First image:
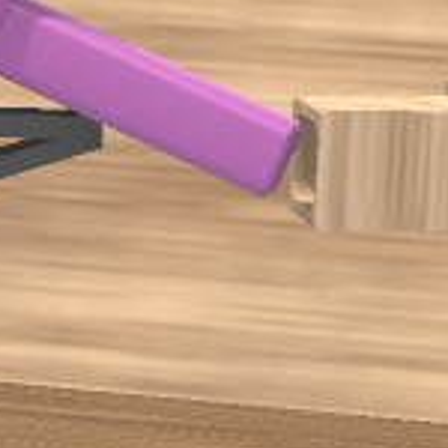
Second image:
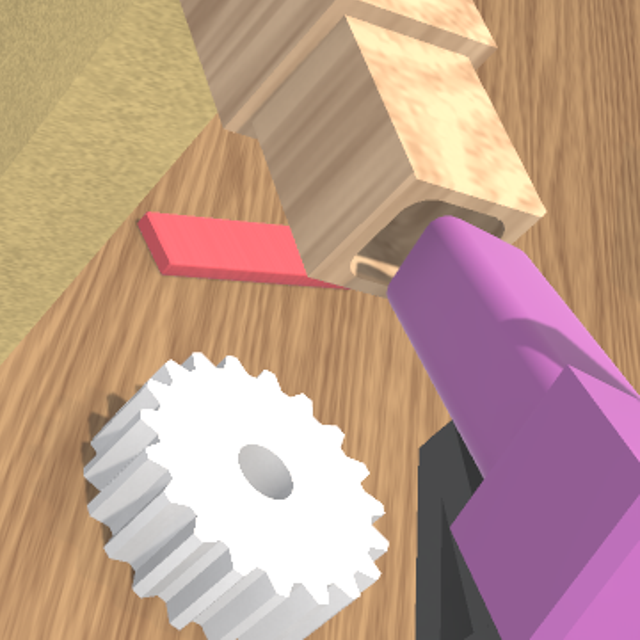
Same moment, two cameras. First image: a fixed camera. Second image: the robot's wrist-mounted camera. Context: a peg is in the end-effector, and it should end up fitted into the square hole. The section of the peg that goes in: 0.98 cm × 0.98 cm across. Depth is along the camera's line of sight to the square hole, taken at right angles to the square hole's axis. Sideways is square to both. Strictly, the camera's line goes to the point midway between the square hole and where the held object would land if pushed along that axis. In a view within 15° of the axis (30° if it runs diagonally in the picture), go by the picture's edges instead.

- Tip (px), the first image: (285,162)
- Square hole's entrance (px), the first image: (304,161)
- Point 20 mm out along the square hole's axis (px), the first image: (148,160)
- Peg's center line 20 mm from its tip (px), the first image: (141,95)
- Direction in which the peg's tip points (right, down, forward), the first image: [0.90, 0.43, -0.08]
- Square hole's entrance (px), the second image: (426,248)
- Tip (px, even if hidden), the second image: (455,276)
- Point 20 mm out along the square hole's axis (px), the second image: (506,433)
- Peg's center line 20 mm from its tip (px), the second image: (517,369)
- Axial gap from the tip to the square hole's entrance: 3.0 mm
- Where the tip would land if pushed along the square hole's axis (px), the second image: (444,251)
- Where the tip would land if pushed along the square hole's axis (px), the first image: (308,162)
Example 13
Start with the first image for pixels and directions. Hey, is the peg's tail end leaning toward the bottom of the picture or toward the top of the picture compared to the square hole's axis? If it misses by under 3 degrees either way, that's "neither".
Up
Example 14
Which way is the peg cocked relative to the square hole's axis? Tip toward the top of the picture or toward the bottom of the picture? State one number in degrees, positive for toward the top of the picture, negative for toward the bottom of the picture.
-24.2
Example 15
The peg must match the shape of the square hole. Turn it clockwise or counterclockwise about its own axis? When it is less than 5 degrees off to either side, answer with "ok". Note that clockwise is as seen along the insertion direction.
ok
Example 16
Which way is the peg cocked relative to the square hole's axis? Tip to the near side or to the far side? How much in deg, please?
Near side, 19.9 degrees
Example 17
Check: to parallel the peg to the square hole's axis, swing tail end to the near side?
Yes
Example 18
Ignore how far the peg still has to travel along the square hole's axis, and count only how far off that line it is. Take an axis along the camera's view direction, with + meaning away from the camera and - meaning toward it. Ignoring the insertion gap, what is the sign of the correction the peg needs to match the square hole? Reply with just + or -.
+
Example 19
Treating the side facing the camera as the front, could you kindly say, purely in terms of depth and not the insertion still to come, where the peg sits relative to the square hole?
In front of it
